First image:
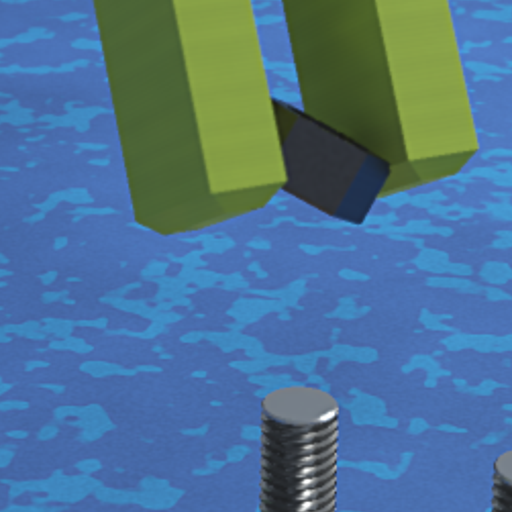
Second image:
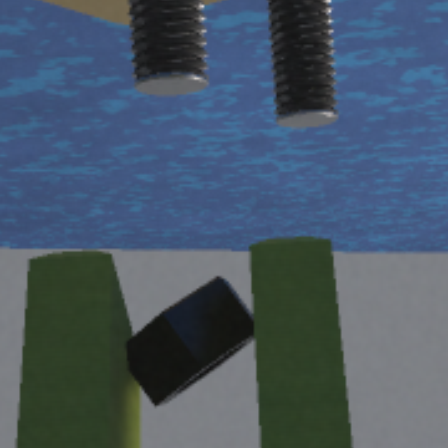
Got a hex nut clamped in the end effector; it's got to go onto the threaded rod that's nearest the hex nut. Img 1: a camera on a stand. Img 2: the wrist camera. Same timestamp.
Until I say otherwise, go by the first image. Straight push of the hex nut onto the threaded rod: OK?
Not yet. Tilt the hex nut's back end 28 degrees left and 17 degrees to the near side, pivoting on its leading end. Shift the hex nut 1 mm right and 1 mm to the far side. Then guide it straight on.
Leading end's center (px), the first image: (293,190)
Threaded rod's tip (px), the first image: (299,403)
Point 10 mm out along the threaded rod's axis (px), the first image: (301,312)
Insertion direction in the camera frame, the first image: [-0.01, 0.94, 0.33]
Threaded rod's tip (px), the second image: (171,86)
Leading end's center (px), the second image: (172,314)
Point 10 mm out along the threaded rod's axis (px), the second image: (177,183)
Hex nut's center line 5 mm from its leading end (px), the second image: (201,353)
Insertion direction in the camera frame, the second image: [-0.07, -1.00, 0.05]
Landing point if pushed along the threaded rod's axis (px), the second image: (158,88)
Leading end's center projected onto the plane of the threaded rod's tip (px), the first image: (289,407)
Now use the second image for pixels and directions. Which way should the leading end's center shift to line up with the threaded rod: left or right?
Right
